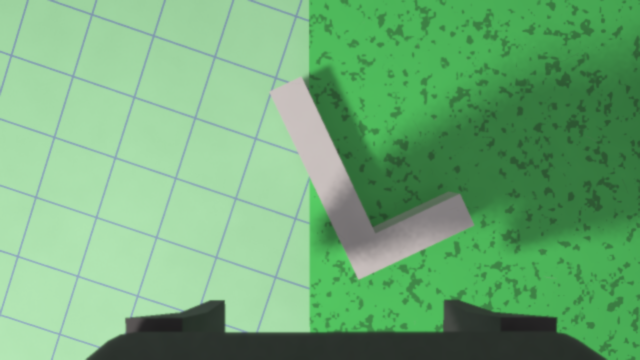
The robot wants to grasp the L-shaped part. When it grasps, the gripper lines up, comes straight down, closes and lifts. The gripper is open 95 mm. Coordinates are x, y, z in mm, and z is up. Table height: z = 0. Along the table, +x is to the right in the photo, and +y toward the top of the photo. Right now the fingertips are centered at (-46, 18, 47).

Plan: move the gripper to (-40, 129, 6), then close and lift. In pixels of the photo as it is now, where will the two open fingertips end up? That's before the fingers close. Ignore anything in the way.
(254, 83) and (429, 83)

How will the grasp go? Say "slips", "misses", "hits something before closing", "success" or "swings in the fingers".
success
